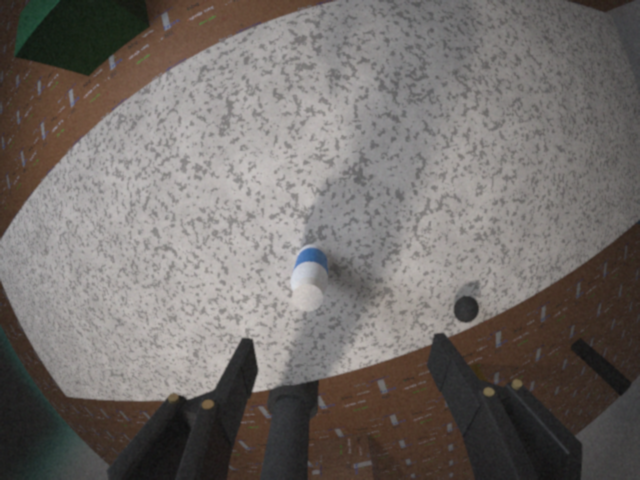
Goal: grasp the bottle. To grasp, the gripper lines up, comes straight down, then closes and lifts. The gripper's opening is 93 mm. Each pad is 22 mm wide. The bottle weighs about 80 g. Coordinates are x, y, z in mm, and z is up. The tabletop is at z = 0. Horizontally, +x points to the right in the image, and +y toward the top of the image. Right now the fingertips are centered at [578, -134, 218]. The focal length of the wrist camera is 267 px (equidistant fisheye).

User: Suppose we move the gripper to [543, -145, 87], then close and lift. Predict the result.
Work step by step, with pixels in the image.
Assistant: Open fingertips: [252, 278] and [346, 278]
Their height above the table: 87 mm
Way in: clear.
The fingers overlap it by 24 mm from their tips.
Width at the pads: 33 mm
Once gripped, the pads press on it about 15° from head-on.
Weight: about 80 g
Center of mass: [310, 273], 7 mm horizontally from the middle of where it's gripped
The pads can hold that.
Answer: It's held firmly, and lifts cleanly.

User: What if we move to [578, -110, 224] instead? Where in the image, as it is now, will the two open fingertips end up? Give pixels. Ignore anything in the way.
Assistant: [247, 323] and [444, 318]

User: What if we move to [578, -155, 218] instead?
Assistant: [260, 382] and [422, 377]

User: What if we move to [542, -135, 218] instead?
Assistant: [196, 350] and [366, 356]

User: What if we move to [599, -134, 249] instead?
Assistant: [290, 401] and [488, 381]

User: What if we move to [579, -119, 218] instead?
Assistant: [255, 333] and [438, 327]

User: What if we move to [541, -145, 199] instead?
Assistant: [209, 345] and [358, 350]

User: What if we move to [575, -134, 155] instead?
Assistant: [270, 301] and [397, 299]

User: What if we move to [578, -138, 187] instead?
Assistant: [267, 330] and [413, 327]
